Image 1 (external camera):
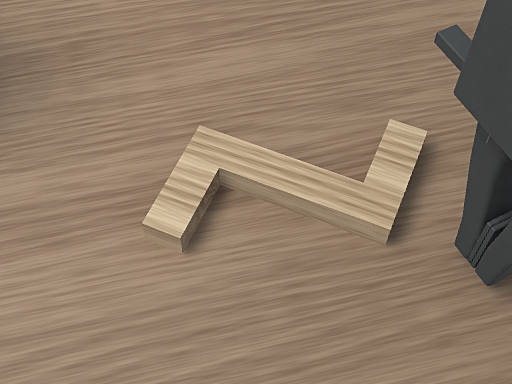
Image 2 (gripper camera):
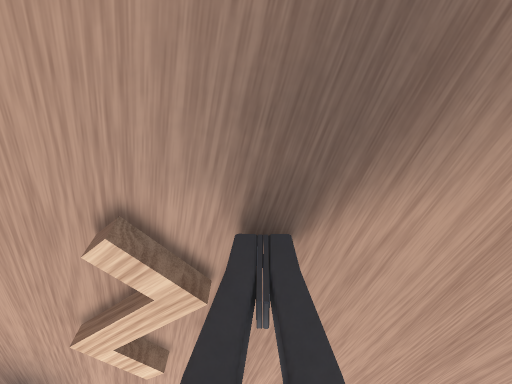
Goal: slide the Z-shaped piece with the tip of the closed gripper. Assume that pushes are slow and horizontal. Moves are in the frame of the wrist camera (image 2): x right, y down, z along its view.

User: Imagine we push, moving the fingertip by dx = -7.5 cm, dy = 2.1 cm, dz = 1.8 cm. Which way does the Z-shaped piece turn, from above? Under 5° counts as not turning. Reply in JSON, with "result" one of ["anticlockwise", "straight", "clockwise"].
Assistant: {"result": "anticlockwise"}

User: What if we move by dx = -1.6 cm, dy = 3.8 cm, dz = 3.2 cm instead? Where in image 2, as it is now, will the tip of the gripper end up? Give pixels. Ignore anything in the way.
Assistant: (232, 305)

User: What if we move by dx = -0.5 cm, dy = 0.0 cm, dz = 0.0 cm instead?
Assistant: (250, 247)

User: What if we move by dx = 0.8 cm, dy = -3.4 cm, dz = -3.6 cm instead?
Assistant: (293, 159)
